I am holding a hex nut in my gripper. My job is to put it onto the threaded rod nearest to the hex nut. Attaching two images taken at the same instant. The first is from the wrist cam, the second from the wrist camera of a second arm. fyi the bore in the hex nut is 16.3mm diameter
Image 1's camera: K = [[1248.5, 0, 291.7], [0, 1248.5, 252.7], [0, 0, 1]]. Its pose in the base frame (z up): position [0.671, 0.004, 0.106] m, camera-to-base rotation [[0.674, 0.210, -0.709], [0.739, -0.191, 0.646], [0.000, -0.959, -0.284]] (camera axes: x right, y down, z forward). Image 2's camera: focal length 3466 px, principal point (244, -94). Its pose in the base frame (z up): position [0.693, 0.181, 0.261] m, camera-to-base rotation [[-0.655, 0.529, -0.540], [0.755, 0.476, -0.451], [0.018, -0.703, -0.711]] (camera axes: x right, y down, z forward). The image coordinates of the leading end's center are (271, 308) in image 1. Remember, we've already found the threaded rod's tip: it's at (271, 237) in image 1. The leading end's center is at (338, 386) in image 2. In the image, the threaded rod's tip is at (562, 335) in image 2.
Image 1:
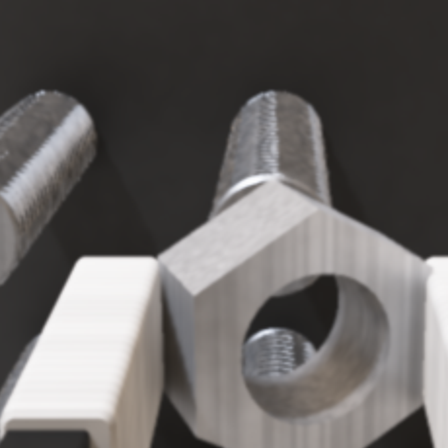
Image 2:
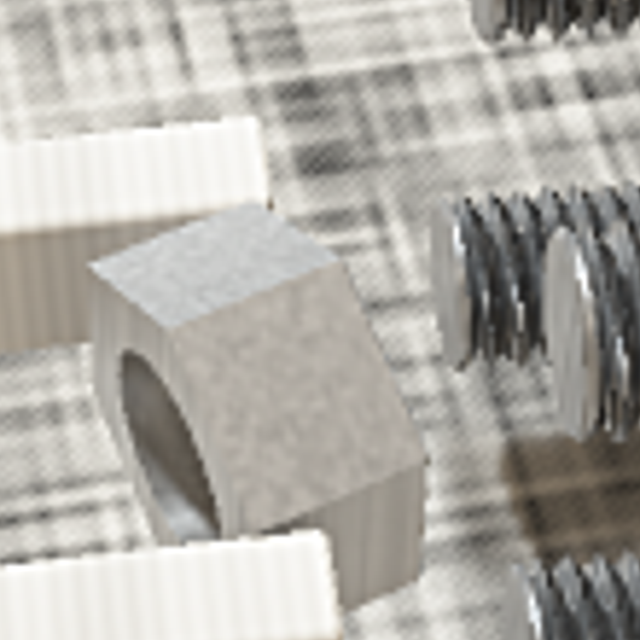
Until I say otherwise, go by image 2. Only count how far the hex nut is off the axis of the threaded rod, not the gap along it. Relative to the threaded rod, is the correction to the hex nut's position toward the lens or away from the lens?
Toward the lens
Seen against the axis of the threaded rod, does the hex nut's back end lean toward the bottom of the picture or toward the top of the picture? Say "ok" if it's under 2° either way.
Down
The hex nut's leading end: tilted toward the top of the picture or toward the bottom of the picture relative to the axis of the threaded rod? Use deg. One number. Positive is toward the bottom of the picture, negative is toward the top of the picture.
-17
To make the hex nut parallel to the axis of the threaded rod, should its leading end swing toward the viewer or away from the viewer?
Toward
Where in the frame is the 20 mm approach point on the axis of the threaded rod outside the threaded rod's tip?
(285, 358)
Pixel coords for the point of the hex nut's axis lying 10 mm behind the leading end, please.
(214, 439)
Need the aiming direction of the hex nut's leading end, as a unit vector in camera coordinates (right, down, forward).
[0.89, -0.33, 0.33]
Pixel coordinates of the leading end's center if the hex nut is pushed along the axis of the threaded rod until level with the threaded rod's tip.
(559, 368)
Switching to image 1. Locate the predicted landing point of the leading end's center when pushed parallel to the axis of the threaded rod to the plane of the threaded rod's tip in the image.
(273, 265)
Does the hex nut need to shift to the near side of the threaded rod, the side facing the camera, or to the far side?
near
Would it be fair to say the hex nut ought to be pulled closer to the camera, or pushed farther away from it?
pulled
